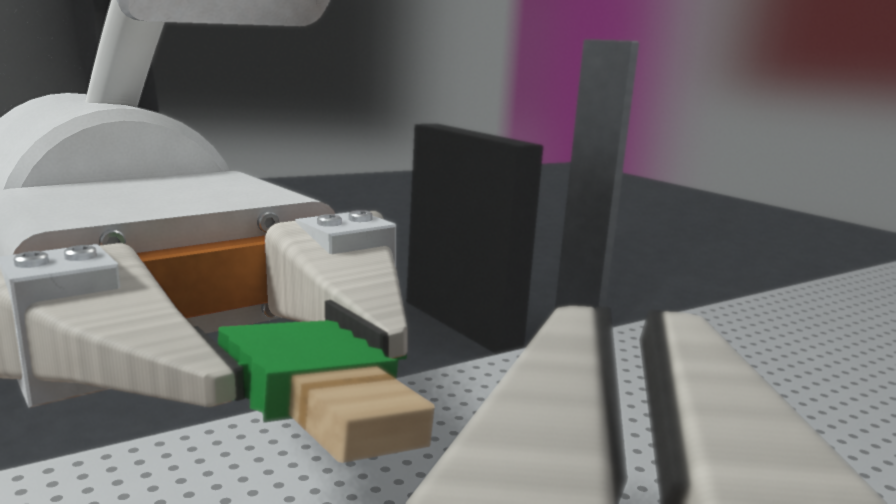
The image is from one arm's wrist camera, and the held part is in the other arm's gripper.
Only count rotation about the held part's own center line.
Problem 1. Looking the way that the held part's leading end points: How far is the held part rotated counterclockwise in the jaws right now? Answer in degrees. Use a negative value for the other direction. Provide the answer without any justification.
8
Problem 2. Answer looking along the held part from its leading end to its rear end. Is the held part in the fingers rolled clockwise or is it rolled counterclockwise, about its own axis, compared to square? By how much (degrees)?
Clockwise, 8 degrees
